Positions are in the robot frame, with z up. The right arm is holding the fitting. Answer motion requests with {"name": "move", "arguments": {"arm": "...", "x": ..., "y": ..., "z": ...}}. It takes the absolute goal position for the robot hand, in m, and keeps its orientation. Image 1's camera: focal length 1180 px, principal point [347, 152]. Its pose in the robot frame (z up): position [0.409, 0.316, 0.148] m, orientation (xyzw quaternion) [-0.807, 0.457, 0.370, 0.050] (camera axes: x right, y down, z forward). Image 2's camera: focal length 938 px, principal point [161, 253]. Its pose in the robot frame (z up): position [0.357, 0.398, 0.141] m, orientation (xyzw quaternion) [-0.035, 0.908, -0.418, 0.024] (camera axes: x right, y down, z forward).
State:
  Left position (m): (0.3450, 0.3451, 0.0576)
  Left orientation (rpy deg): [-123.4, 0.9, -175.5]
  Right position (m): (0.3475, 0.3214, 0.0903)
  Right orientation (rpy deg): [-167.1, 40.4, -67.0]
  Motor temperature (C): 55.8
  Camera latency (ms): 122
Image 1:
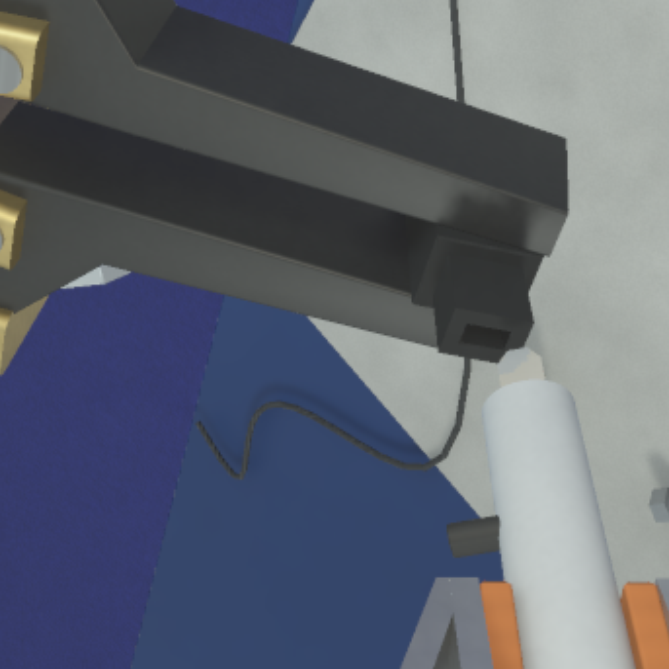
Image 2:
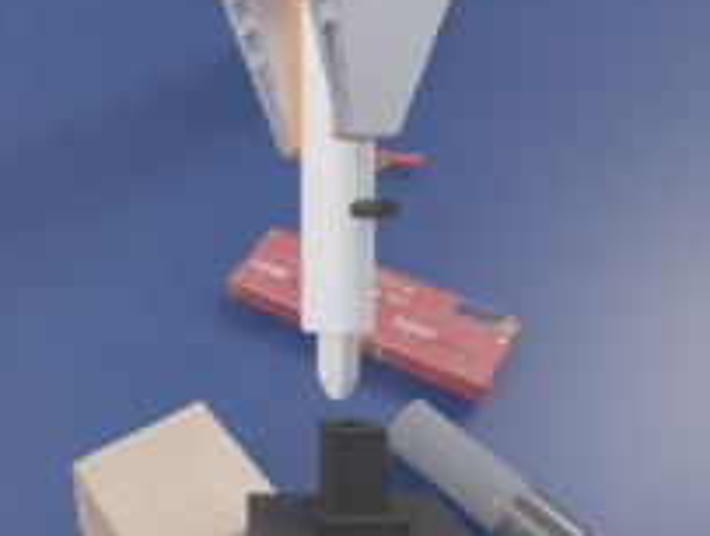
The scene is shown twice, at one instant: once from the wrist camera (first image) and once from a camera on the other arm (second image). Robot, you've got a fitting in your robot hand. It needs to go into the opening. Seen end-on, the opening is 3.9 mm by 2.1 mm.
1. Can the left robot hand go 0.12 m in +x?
{"name": "move", "arguments": {"arm": "left", "x": 0.4650, "y": 0.3451, "z": 0.0576}}
